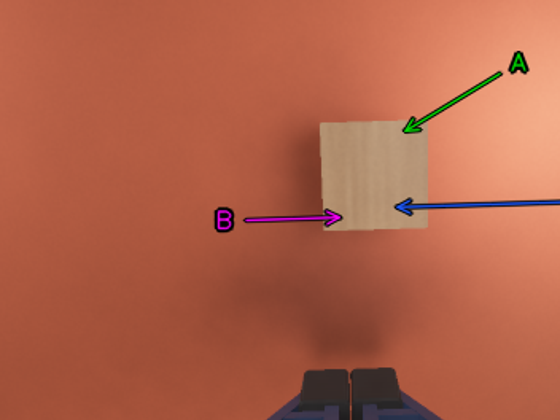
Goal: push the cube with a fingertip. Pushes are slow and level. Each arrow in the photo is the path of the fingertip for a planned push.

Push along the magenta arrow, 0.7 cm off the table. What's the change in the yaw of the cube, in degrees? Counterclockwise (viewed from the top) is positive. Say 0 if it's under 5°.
42
